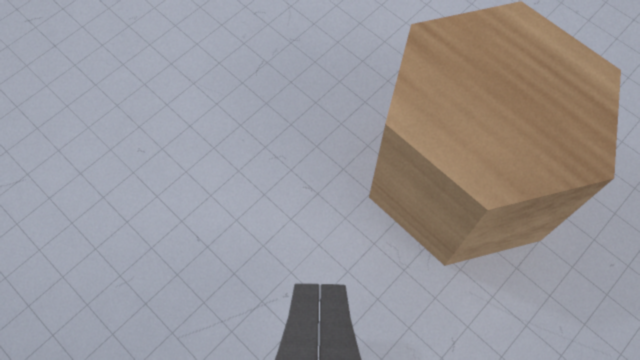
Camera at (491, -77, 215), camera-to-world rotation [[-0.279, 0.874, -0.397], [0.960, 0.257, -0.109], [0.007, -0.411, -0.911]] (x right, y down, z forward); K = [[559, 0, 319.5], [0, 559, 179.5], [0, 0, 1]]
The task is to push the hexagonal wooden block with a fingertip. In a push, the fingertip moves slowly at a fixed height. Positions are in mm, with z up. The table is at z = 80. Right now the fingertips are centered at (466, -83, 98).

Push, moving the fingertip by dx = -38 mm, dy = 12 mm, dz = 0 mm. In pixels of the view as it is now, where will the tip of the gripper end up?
(412, 154)

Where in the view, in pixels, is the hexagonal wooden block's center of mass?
(480, 140)

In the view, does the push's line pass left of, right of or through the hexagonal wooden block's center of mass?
Left of it

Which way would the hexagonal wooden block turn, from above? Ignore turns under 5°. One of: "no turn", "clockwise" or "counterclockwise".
clockwise

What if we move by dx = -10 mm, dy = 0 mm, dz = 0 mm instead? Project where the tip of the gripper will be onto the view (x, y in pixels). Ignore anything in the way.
(332, 252)

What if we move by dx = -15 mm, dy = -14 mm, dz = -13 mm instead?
(284, 231)

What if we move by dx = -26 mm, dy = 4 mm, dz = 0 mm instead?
(366, 191)
